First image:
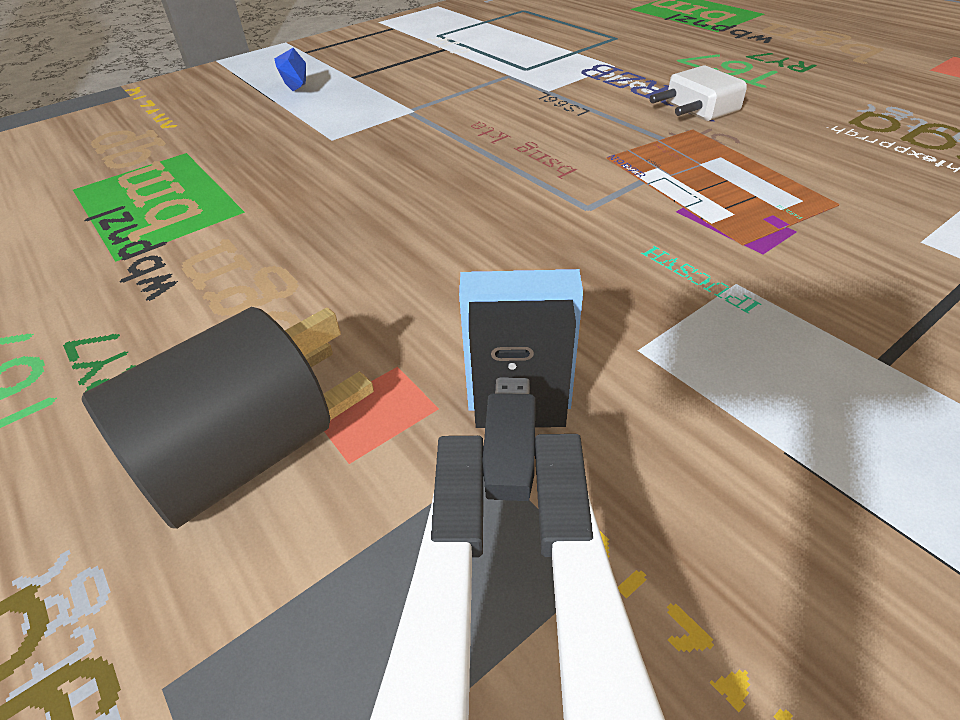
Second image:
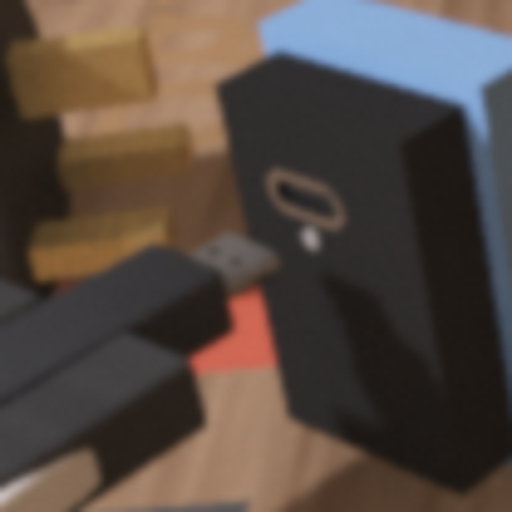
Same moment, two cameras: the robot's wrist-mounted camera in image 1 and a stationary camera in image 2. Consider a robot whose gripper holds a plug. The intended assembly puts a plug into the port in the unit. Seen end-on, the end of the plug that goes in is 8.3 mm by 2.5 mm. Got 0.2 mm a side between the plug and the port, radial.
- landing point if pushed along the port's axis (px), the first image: (512, 359)
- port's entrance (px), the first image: (512, 353)

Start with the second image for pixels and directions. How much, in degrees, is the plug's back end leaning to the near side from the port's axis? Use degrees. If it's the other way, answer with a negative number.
-3
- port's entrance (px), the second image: (305, 199)
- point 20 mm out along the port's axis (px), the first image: (514, 416)
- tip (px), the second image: (255, 251)
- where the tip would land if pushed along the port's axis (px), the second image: (309, 218)
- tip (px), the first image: (512, 380)

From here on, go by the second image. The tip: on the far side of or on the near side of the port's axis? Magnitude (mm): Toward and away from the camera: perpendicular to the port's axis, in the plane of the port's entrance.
1.2 mm to the far side

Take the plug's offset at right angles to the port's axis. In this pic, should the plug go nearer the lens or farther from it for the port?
Nearer

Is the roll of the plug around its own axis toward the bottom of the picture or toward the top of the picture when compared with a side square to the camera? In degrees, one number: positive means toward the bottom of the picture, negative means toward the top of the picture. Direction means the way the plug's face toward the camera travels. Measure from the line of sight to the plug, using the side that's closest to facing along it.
+33
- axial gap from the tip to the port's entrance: 7.1 mm
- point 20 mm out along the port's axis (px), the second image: (145, 295)
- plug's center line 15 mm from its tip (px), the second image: (126, 325)

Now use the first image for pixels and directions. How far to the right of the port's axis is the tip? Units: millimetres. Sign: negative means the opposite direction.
-0.1
